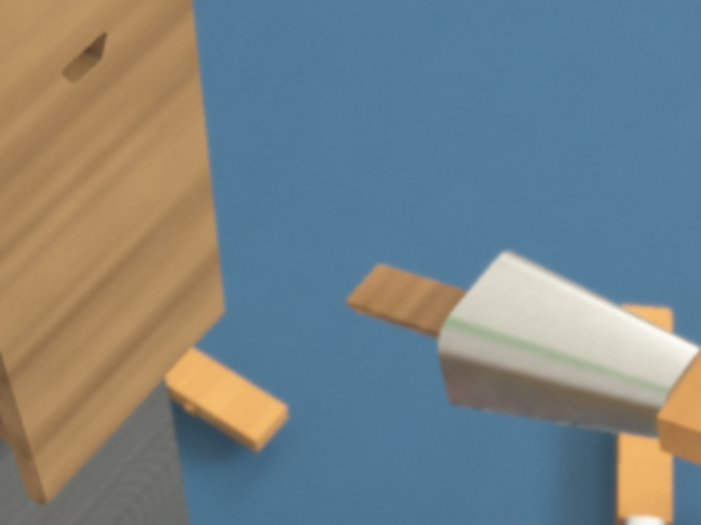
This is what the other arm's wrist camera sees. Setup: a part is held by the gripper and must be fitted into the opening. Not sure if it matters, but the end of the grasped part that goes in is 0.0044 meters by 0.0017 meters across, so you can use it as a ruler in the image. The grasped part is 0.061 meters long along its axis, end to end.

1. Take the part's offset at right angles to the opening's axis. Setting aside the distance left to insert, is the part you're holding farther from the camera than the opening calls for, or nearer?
Farther
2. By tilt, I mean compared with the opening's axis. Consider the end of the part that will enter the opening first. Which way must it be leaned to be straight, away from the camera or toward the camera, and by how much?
Toward the camera, 12.9°
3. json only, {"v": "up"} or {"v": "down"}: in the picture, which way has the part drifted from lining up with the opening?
{"v": "down"}
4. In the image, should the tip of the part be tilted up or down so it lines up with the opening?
up
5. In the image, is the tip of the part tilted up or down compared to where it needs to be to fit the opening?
down
